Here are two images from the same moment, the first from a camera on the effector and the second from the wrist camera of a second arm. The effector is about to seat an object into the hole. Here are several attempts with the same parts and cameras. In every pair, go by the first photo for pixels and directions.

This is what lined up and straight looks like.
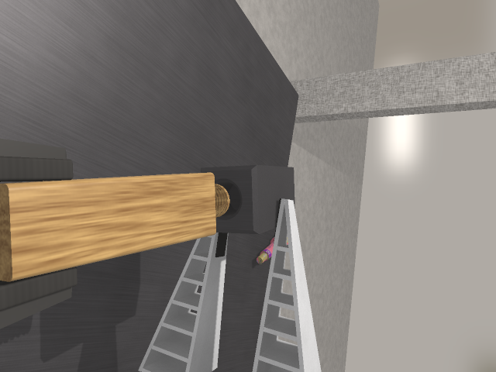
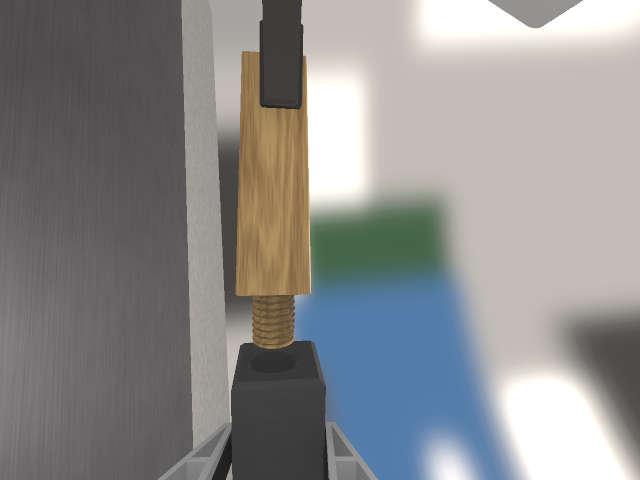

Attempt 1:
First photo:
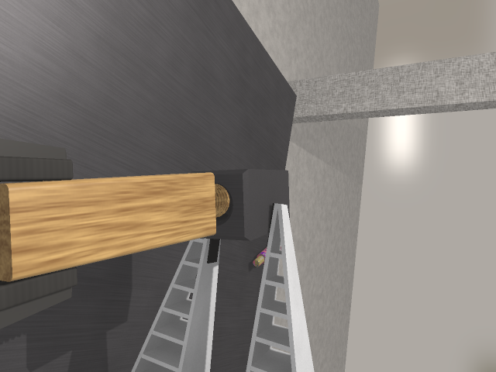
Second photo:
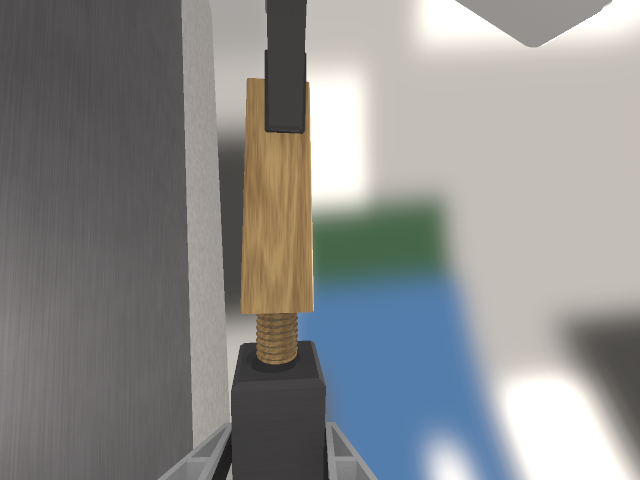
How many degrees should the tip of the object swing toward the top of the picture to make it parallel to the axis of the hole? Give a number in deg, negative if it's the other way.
0
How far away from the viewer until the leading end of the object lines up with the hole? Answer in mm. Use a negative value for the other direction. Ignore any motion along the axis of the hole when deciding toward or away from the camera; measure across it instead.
1.6
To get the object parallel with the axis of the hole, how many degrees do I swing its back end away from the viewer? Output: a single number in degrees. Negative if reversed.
0
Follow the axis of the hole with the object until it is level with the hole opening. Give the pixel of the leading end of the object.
(216, 200)
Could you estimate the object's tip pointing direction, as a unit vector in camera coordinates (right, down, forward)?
[0.42, -0.03, 0.90]
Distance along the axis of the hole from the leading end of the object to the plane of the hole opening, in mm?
0.4 mm

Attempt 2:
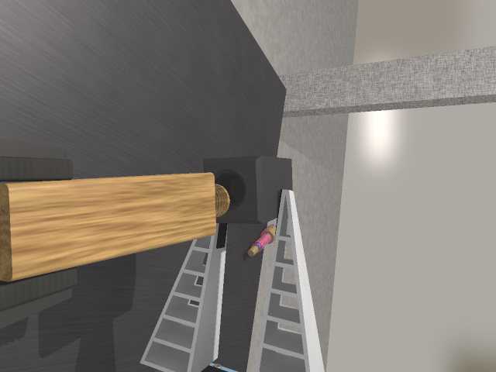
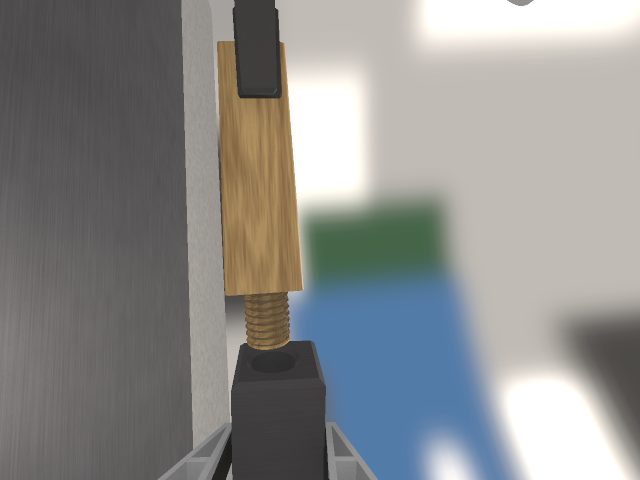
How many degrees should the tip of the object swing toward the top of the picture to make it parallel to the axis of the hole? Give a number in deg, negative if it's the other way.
1
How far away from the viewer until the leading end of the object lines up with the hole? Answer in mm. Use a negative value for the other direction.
-2.2
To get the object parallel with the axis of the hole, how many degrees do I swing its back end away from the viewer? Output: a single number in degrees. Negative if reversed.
-3
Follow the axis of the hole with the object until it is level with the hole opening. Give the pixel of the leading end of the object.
(224, 198)
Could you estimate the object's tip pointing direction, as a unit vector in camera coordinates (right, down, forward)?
[0.42, -0.03, 0.91]
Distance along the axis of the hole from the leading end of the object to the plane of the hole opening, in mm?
9.3 mm

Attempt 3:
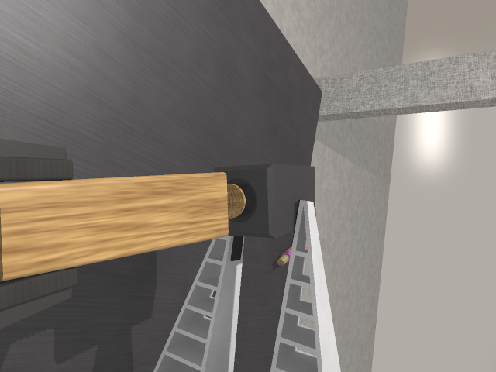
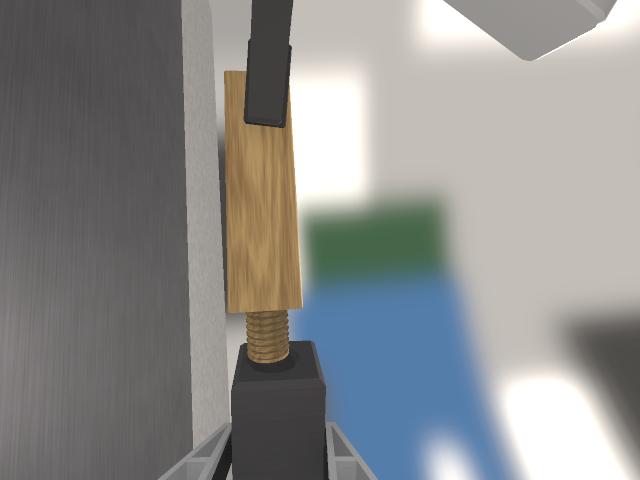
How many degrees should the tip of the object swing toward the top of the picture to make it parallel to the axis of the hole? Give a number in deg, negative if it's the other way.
0
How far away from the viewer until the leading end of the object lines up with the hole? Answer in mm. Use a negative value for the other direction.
-1.8
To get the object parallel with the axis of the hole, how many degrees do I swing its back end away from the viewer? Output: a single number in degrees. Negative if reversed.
-2
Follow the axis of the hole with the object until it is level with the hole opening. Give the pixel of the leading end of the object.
(234, 200)
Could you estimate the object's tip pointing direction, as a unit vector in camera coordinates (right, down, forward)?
[0.52, -0.03, 0.85]
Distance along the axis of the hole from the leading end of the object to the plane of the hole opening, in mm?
2.0 mm

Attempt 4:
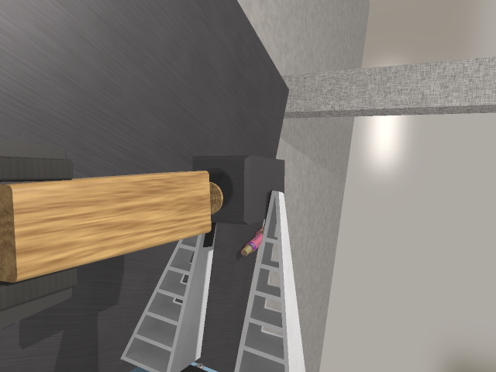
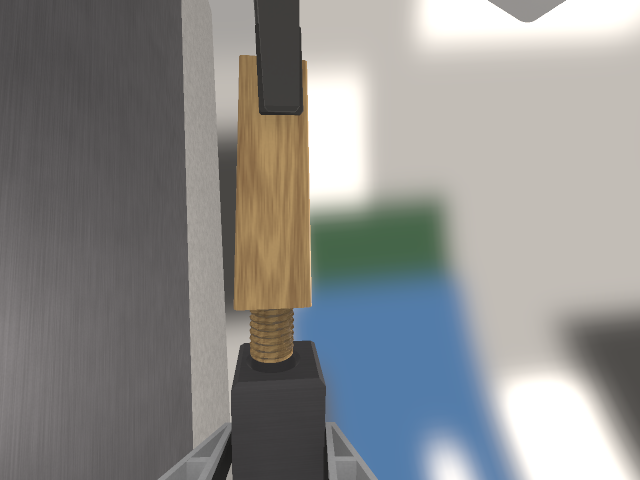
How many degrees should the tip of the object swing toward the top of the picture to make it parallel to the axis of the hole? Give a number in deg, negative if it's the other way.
-1
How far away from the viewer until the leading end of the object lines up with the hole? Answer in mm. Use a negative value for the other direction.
-1.1
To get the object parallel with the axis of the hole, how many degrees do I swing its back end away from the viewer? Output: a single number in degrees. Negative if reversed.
0
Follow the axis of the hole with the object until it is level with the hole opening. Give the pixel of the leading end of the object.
(213, 197)
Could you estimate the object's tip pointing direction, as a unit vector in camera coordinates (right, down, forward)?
[0.38, -0.04, 0.92]
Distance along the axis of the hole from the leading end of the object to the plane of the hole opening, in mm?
4.5 mm

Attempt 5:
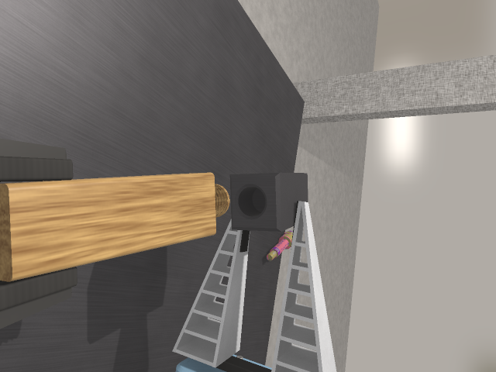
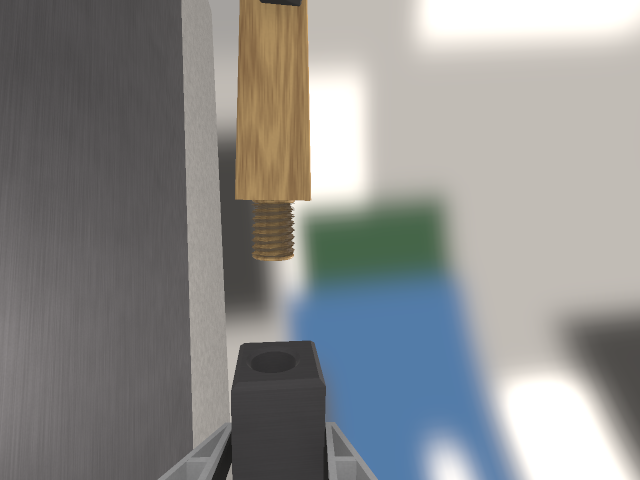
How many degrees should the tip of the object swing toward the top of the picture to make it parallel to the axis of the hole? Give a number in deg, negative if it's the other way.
0
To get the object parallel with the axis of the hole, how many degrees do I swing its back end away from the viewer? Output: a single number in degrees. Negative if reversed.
0
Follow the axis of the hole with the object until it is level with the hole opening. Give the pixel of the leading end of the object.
(250, 195)
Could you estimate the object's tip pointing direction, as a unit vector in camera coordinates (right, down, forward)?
[0.42, -0.03, 0.91]
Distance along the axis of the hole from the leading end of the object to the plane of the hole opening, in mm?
38.5 mm
